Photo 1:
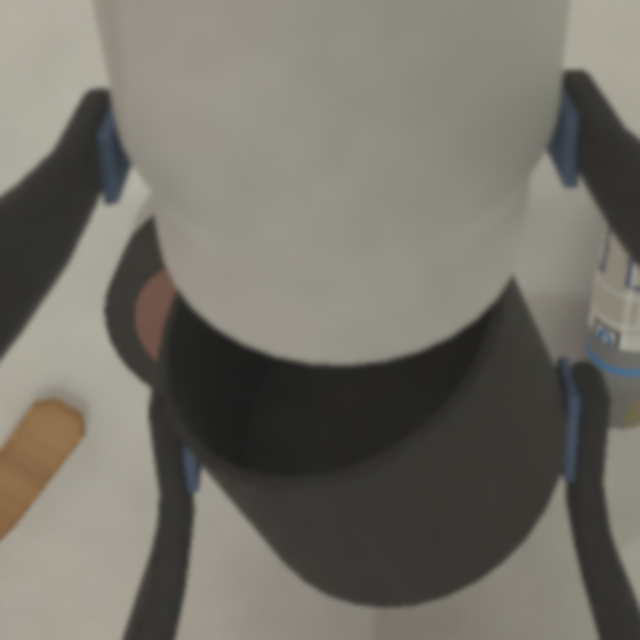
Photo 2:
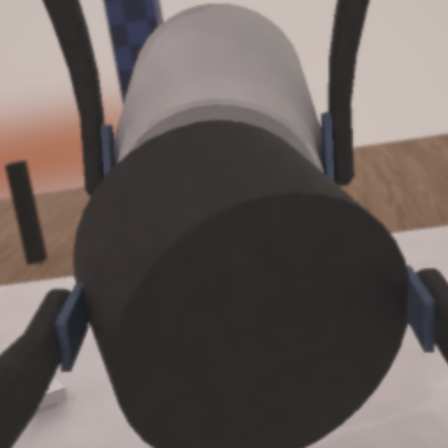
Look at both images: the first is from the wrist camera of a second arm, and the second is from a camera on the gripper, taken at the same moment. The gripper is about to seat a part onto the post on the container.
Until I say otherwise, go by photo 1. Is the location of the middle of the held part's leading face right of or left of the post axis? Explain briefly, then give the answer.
Leading end at [324, 306], post at [340, 209]
Gap along the axis ≈ 18.4 mm
Pushed straight on, it lands at [318, 213]
Its miss has a component of 22.1 px left
Scale that way ≈ 8.13 px/mm
Offset = 22.1 / 8.13 = 2.7 mm
Answer: Left
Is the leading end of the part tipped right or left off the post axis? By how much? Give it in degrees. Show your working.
Leading end at [324, 306]
30 mm back along its center line: [398, 424]
If it were straight, that would be at [331, 433]
The difference has a component of 66.5 px right
At about 6.77 px/mm, that's 66.5 / 6.77 = 9.8 mm
Its tail end leans asin(9.8 / 30) = 19° that way, so its leading end points left
Answer: 19° left
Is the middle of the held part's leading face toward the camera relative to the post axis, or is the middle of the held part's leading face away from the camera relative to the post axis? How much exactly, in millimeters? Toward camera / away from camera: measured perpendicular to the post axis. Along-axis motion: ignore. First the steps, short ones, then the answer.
Photo 1: leading end at [324, 306], post at [340, 209]
Photo 2: leading end at [205, 245], post at [219, 202]
Let g be the gap along the axis, d the offset away from photo 1's camera, and s the offset to the right in photo 1
s ≈ -2.7 mm
In photo 1 it looks 12.6 mm out along the axis: 0.66 g - 0.75 d - 0.01 s = 12.6
In photo 2 it looks 8.0 mm out along the axis: 0.45 g + 0.89 d - 0.04 s = 8.0
Solving: g = 18.5 mm, d = -0.5 mm
Answer: 0.5 mm toward
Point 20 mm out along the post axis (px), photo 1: [344, 310]
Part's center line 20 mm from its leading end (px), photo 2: [243, 301]
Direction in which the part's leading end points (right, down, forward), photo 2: [-0.35, -0.41, 0.85]
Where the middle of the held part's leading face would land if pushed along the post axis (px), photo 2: [206, 201]
